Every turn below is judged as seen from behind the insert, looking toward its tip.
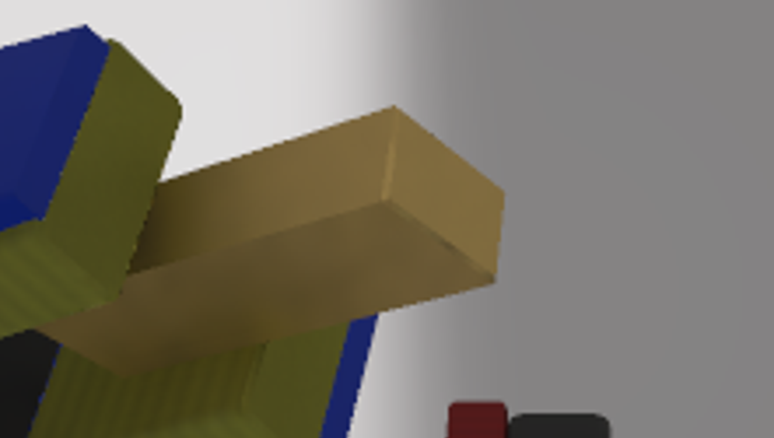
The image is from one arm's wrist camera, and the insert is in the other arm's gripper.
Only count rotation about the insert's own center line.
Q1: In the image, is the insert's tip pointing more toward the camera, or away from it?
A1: Toward
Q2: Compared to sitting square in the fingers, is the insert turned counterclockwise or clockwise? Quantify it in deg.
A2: 10.3 degrees clockwise
